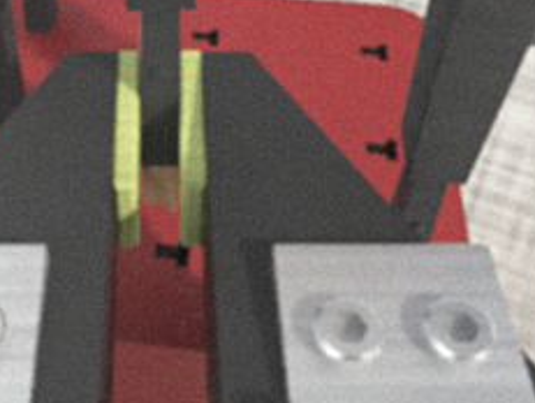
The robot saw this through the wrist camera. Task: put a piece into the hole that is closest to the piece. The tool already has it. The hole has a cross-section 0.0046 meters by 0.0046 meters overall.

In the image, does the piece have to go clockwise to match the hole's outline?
Yes.
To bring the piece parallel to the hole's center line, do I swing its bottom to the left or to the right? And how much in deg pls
0.5 degrees left
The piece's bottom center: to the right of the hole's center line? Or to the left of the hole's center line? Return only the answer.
Left
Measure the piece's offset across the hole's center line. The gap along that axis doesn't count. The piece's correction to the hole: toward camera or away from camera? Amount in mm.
Away from camera, 1.3 mm.
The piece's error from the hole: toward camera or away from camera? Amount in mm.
Toward camera, 1.3 mm.
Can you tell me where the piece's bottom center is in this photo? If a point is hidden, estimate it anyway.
x=159, y=198
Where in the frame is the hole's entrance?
x=172, y=252
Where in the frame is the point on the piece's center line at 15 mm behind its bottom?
x=159, y=109
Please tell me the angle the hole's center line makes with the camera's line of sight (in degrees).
38.1
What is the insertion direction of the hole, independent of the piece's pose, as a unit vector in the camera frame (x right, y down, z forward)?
[-0.01, 0.73, 0.69]
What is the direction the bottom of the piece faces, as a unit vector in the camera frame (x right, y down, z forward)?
[0.00, 0.70, 0.72]
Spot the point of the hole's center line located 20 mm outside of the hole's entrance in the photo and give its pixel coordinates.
x=176, y=143
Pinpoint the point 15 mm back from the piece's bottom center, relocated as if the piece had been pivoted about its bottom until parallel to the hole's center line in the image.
x=161, y=105
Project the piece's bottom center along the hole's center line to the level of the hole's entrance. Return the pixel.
x=158, y=259
